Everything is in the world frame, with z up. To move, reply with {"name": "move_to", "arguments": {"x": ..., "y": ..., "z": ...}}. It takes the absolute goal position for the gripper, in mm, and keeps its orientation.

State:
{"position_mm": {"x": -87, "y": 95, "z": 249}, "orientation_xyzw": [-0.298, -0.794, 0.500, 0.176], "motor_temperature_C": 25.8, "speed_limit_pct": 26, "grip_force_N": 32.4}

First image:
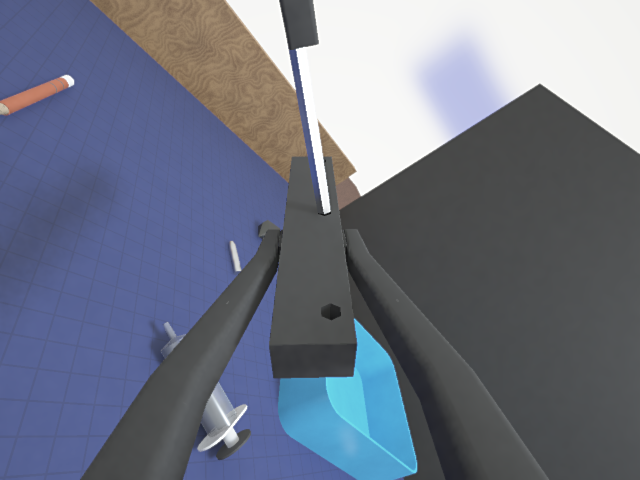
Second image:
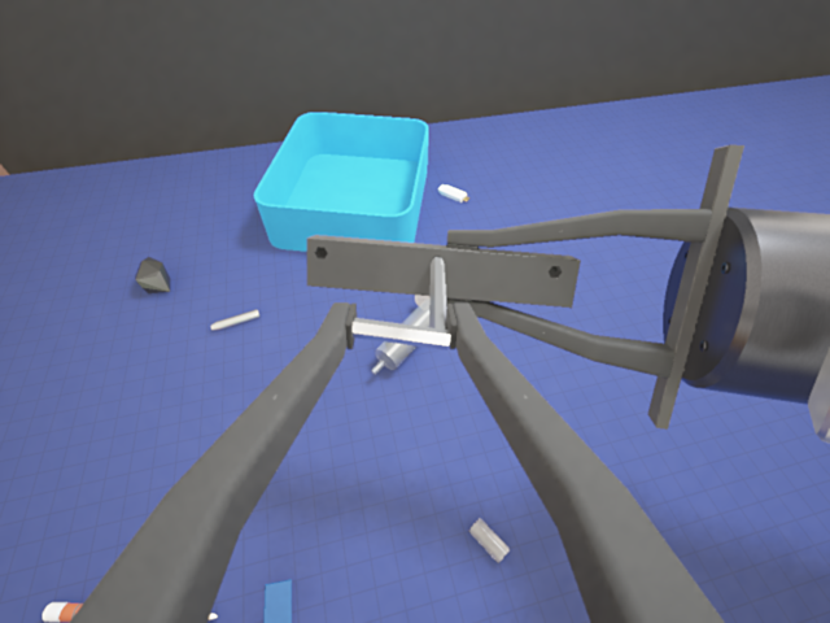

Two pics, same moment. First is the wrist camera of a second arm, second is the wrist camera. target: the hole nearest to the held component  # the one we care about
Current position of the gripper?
{"x": -87, "y": 95, "z": 249}
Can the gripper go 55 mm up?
{"name": "move_to", "arguments": {"x": -87, "y": 95, "z": 304}}
